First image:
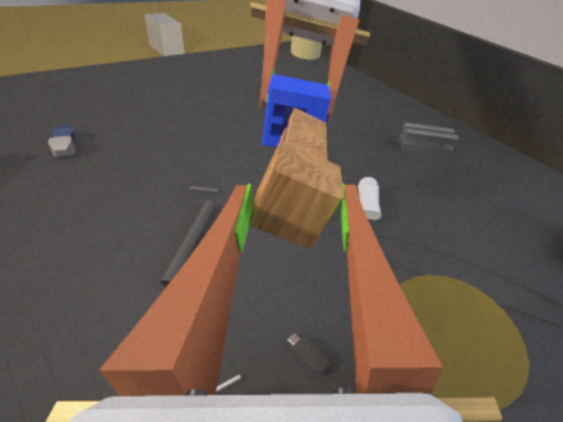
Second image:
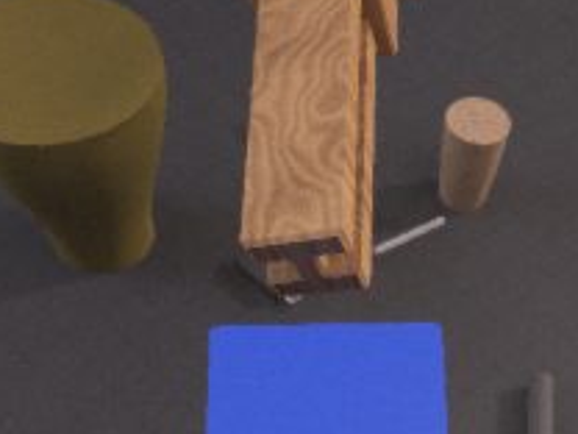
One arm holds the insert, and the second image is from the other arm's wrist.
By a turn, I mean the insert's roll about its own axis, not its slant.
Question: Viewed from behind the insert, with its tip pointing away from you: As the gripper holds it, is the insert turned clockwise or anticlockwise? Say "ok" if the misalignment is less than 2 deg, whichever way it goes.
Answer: clockwise
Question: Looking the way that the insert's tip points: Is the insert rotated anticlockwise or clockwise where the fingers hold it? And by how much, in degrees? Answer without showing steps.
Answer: clockwise, 26.5 deg
